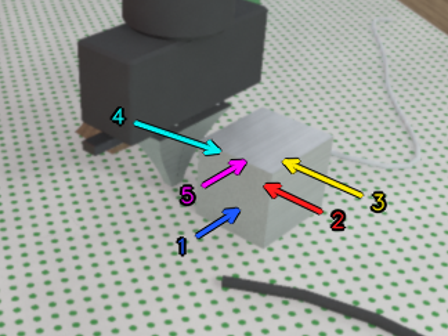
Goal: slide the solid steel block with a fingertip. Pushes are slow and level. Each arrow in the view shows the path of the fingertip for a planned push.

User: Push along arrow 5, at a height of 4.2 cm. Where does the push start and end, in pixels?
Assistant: From (204, 185) to (243, 162)

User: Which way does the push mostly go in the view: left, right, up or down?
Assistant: right

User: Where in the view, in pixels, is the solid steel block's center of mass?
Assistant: (263, 175)

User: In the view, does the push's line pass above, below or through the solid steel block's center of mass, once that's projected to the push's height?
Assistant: Through it

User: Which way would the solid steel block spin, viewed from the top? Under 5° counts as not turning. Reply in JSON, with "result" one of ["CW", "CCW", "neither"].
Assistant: {"result": "neither"}
